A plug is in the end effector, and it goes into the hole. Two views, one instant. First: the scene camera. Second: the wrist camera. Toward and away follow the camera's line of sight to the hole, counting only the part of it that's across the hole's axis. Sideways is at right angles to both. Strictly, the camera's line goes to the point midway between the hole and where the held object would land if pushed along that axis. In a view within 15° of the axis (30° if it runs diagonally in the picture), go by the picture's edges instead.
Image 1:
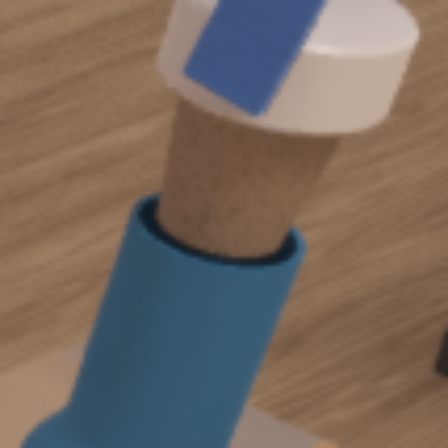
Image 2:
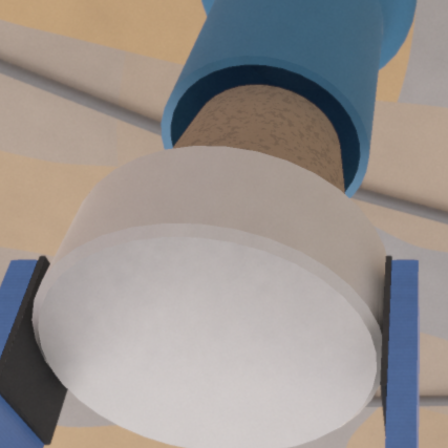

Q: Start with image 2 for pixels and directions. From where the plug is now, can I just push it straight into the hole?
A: Yes. It's lined up and straight, so slide it straight in.
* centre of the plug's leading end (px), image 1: (219, 227)
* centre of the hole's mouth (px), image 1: (218, 229)
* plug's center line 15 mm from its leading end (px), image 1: (246, 153)
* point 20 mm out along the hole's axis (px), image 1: (254, 129)
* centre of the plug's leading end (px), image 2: (266, 148)
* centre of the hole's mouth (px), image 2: (266, 147)
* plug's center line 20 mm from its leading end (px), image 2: (245, 231)
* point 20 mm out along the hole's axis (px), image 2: (243, 230)
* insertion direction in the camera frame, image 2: [0.01, -0.66, 0.75]
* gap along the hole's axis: 0 mm
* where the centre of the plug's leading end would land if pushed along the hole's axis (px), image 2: (267, 147)
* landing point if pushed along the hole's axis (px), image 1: (218, 228)
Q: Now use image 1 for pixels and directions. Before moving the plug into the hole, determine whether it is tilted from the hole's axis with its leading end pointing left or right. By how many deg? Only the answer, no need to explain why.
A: left, 0.2 degrees
